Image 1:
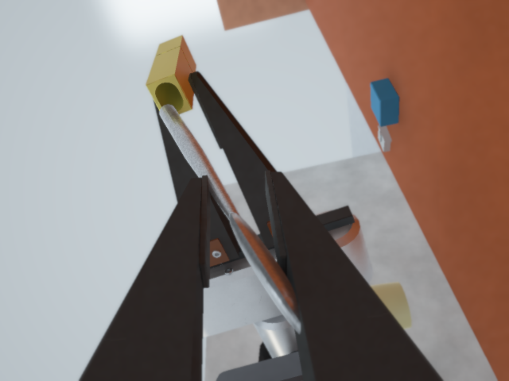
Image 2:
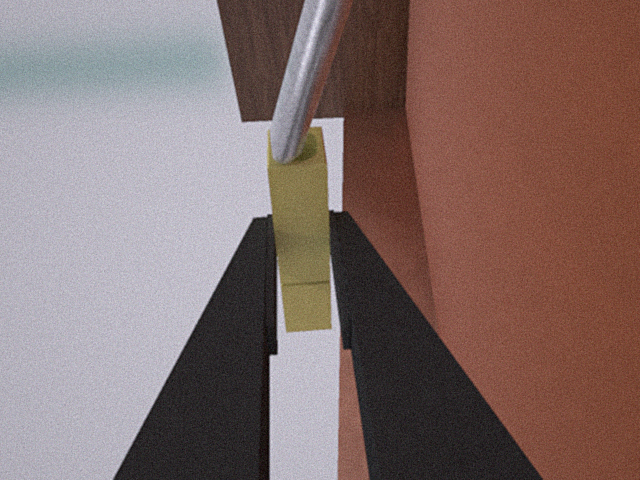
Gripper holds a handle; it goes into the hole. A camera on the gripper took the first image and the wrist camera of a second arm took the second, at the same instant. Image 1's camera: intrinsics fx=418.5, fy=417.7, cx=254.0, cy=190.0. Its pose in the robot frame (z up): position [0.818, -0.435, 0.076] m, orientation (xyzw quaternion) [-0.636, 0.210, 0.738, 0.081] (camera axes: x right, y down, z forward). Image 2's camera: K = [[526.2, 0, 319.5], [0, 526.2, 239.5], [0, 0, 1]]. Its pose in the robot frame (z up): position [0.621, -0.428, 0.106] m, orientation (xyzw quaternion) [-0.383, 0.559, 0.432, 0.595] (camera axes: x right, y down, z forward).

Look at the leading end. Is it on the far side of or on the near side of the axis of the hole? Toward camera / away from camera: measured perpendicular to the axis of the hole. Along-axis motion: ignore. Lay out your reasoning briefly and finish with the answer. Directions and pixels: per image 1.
Image 1: leading end at (167, 112), hole at (169, 97)
Image 2: leading end at (281, 154), hole at (295, 145)
Let g be the gap along the axis, d the offset away from image 1's camera, and s the offset to the right in image 1
s ≈ 0.4 mm
In image 1 it looks 5.9 mm out along the axis: 0.41 g + 0.91 d = 5.9
In image 2 it looks -1.7 mm out along the axis: 0.86 g - 0.41 d - 0.31 s = -1.7
Solving: g = 1.0 mm, d = 6.0 mm
Final answer: far side
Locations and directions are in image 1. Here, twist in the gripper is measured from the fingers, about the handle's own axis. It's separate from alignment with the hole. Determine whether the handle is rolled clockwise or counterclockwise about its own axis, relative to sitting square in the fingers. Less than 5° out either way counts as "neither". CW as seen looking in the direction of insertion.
counterclockwise
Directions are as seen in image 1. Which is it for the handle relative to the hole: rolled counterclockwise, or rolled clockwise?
counterclockwise
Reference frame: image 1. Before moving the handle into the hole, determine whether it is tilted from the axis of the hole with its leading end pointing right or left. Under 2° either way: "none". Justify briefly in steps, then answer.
Leading end at (167, 112)
50 mm back along its center line: (205, 171)
If it were straight, that would be at (154, 178)
The difference has a component of 48.2 px right
At about 3.07 px/mm, that's 48.2 / 3.07 = 15.7 mm
Its rear end leans asin(15.7 / 50) = 18° that way, so its leading end points left
Final answer: left
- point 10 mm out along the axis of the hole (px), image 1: (167, 108)
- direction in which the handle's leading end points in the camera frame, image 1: [-0.40, -0.54, 0.74]
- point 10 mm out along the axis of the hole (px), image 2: (293, 105)
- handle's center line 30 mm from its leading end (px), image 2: (320, 26)
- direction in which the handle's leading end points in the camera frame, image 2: [-0.29, 0.66, 0.69]
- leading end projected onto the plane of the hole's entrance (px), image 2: (281, 158)
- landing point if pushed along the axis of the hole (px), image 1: (167, 111)
